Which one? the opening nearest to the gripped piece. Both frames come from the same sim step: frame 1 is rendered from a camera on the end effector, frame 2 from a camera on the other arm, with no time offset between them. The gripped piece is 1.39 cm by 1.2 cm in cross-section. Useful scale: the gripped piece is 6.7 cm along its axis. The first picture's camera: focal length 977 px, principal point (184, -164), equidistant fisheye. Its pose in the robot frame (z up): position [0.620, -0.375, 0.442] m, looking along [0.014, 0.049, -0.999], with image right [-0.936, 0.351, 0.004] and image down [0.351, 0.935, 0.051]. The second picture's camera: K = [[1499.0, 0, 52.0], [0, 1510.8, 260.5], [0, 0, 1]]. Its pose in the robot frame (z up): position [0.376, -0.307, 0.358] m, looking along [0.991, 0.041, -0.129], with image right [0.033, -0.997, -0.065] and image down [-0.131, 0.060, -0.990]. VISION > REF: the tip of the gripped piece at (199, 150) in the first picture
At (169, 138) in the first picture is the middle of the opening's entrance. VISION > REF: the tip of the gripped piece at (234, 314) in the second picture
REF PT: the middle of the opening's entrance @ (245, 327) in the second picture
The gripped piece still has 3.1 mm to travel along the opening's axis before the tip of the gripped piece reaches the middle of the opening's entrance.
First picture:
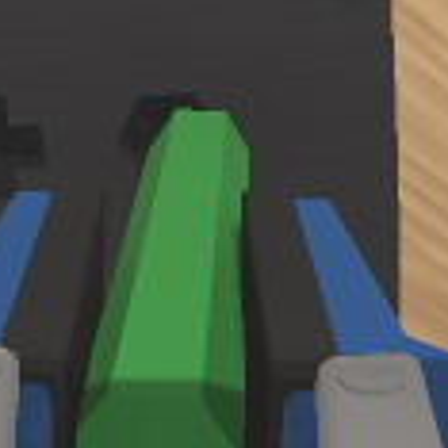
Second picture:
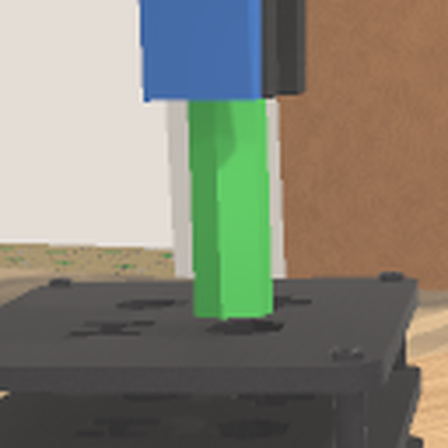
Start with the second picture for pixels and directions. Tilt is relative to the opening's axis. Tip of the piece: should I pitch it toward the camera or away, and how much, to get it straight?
Away, 4.0°

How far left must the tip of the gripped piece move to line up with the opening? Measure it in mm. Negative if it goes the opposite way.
-2

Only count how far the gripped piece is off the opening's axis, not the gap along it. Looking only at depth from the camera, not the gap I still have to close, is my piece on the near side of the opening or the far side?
It's on the near side.
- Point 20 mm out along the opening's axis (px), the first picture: (168, 194)
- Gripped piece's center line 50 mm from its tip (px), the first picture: (170, 342)
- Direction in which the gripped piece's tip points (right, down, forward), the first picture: [0.07, -0.06, 1.00]
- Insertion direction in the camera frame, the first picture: [0.00, -0.05, 1.00]
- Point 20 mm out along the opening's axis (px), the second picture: (239, 214)
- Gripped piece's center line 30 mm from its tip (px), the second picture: (228, 140)
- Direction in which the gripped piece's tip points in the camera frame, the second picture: [0.04, 1.00, 0.06]
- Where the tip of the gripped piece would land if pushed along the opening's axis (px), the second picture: (235, 331)
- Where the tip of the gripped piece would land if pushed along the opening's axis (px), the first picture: (199, 142)

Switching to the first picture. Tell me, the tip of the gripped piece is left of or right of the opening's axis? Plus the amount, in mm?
Right, 4 mm
